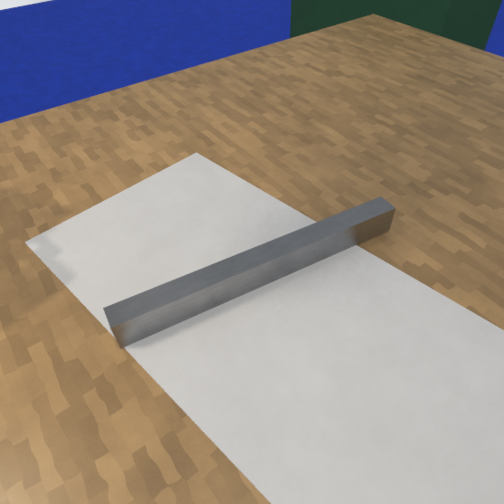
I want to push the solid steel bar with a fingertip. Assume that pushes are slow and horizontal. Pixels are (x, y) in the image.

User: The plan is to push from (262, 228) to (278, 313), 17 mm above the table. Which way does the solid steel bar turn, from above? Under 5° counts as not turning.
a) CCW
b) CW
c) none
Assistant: b
